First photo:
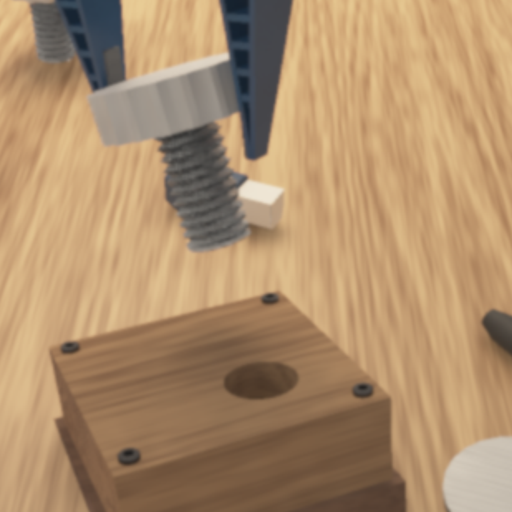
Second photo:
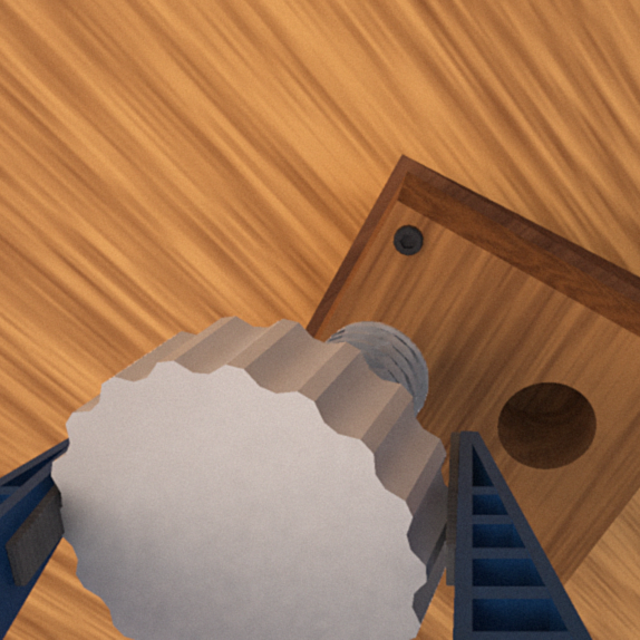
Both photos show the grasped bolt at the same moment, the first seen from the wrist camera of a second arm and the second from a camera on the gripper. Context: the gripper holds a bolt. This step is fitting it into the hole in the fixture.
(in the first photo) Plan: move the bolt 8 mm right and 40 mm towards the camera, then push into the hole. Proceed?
No. Swing the bolt's tail end 10.3 degrees right and 9.5 degrees towards the camera, pivoting on its tip. Then make that move, and push it straight in.
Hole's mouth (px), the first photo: [261, 379]
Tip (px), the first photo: [219, 241]
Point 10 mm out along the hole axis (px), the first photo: [258, 347]
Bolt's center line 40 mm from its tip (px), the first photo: [180, 106]
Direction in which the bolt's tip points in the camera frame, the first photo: [0.26, 0.90, 0.36]
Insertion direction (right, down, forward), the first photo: [0.07, 0.86, 0.51]
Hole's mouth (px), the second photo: [547, 426]
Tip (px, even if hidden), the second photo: [376, 372]
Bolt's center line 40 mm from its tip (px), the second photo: [268, 502]
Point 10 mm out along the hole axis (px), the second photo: [551, 451]
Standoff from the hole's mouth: 25 mm
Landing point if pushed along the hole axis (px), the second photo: [389, 317]
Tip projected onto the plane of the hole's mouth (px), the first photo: [227, 318]

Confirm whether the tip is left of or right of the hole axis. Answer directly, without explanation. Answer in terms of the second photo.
Left
